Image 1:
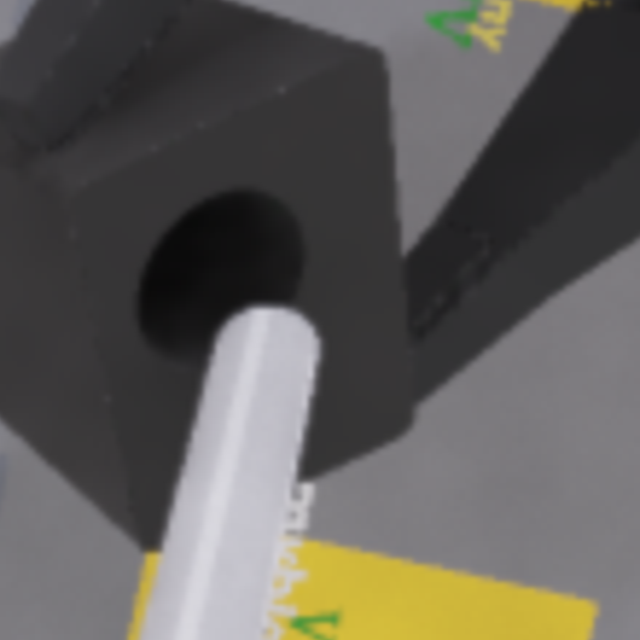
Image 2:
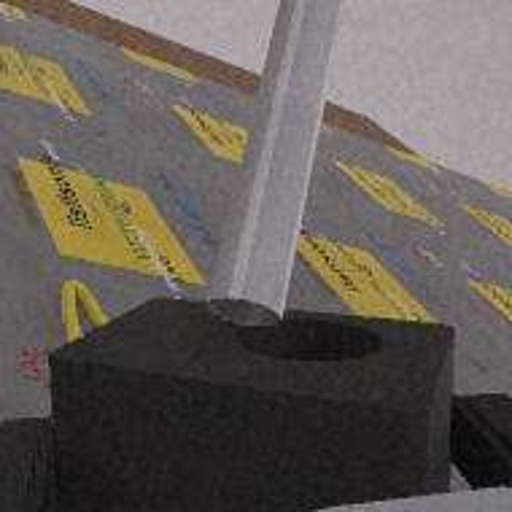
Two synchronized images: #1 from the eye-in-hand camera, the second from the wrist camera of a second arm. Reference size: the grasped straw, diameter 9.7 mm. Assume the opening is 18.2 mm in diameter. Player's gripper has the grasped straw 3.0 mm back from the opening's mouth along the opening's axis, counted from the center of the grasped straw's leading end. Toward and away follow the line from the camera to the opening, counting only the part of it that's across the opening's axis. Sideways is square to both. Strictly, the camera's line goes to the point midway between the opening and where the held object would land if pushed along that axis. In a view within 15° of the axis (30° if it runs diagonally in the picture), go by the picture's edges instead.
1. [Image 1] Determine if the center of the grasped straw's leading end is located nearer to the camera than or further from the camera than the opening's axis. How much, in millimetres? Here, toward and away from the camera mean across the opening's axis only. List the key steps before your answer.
Image 1: tip at (266, 351), opening at (221, 282)
Image 2: tip at (243, 313), opening at (307, 338)
Let g be the gap along the axis, d the offset away from image 1's camera, and s the offset downward in image 1
s ≈ 3.2 mm
In image 1 it looks 7.6 mm out along the axis: 0.6 g + 0.8 d - 0.01 s = 7.6
In image 2 it looks 2.9 mm out along the axis: 0.96 g - 0.12 d + 0.26 s = 2.9
Solving: g = 3.1 mm, d = 7.2 mm
=> 7.2 mm further

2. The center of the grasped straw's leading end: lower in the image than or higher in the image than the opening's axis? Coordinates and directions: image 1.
lower

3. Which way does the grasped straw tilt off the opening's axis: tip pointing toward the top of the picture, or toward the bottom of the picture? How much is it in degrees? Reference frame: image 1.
27° up

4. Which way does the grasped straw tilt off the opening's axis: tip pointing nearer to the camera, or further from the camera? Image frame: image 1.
further
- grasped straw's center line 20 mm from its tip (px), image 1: (240, 463)
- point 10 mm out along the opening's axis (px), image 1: (276, 315)
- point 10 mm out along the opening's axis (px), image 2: (307, 260)
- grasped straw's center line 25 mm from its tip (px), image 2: (279, 151)
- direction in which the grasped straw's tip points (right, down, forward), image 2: [-0.29, 0.87, -0.40]
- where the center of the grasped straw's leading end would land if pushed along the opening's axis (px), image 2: (243, 336)
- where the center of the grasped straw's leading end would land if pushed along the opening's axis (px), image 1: (249, 340)
